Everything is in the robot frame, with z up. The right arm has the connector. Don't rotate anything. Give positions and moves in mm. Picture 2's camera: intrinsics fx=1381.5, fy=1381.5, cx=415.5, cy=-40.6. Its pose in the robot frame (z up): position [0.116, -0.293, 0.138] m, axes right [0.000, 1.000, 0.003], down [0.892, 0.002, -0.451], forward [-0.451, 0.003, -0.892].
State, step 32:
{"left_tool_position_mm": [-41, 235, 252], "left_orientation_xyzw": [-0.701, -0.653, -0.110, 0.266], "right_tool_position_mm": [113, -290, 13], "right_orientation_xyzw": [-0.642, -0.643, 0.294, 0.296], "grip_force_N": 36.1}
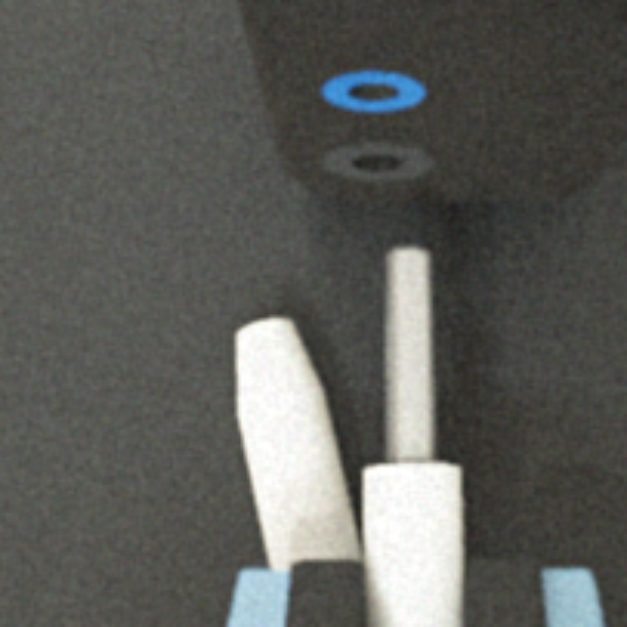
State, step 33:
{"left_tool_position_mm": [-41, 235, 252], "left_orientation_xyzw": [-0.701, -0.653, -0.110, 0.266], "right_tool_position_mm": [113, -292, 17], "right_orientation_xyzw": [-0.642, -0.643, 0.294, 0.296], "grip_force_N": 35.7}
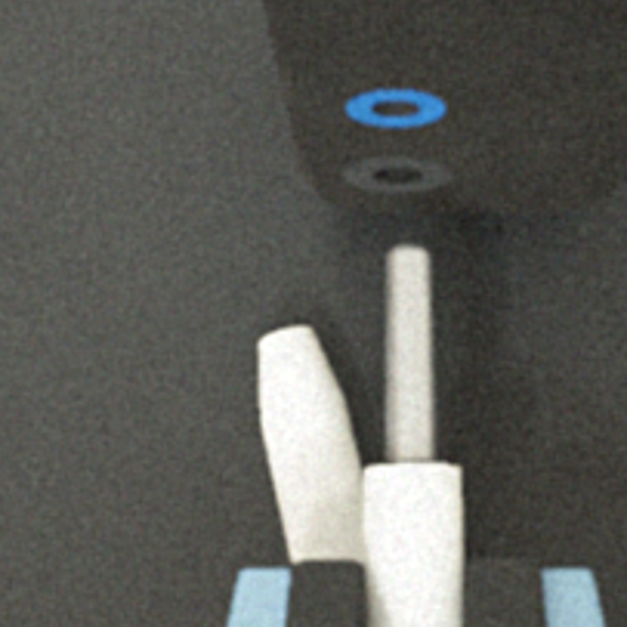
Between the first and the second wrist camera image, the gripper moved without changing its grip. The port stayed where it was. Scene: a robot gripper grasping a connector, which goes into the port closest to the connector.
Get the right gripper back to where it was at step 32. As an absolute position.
[113, -290, 13]

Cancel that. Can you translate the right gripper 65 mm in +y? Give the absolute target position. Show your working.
Now at [113, -292, 17]
Move by [0, 65, 0]
x: 113 + 0 = 113
y: -292 + 65 = -227
z: 17 + 0 = 17
=> [113, -227, 17]
